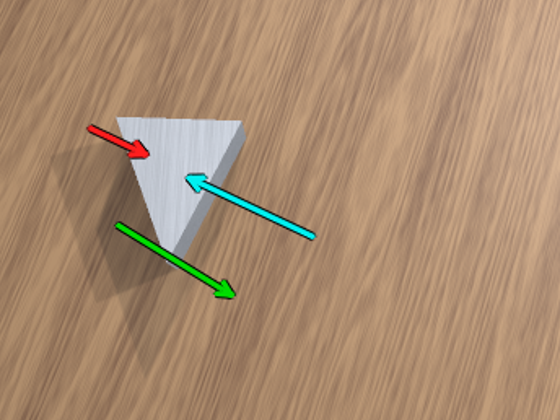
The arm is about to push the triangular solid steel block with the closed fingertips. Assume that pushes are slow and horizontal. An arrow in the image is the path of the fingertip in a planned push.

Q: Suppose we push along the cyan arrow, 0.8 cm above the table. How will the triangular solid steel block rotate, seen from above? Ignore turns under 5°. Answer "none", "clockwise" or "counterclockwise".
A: none
